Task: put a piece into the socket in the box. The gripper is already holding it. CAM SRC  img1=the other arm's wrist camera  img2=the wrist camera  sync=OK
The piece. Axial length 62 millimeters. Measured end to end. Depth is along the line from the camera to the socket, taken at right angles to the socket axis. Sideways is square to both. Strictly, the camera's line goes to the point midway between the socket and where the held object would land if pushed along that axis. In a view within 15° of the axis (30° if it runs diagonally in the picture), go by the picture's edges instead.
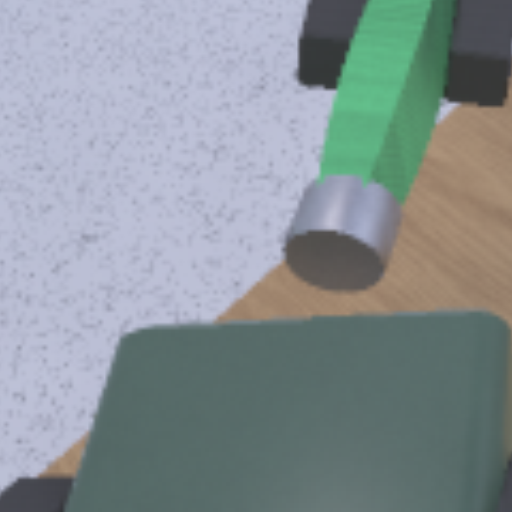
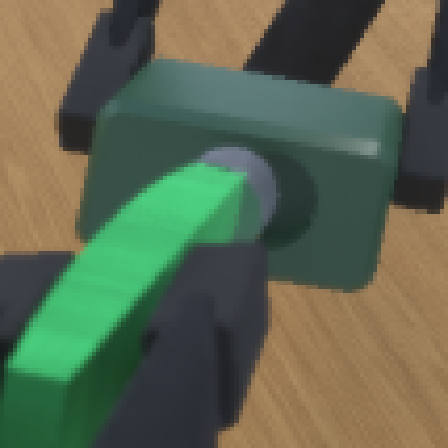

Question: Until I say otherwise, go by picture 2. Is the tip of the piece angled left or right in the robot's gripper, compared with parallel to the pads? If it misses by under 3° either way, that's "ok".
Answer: Right
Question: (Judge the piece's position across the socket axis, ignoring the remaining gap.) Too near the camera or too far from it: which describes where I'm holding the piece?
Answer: Too near the camera.
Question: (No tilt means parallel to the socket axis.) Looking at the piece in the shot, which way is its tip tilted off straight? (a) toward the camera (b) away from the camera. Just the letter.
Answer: a
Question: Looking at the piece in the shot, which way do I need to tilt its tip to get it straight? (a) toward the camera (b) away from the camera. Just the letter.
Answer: b
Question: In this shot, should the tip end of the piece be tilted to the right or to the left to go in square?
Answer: It should be tilted to the left.
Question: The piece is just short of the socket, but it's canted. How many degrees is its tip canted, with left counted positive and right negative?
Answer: -6°
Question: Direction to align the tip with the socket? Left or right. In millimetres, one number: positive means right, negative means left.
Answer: 5.0
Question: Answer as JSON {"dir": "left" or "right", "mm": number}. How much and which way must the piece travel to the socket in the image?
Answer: {"dir": "right", "mm": 5.0}
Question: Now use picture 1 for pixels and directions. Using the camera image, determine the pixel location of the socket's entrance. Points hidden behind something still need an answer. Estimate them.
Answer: (292,363)
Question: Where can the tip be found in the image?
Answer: (333,262)
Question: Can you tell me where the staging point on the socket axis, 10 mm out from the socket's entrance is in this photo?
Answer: (306,293)
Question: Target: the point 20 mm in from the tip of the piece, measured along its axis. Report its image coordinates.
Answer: (374,143)
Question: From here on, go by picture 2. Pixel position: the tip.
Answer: (232,191)
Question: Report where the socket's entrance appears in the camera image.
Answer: (266,201)
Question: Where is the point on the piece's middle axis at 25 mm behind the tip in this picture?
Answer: (169,264)
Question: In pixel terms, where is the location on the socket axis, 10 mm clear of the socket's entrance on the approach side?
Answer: (256,226)
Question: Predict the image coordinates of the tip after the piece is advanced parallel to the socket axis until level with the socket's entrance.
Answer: (245,165)
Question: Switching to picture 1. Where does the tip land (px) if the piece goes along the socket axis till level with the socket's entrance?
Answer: (319,339)
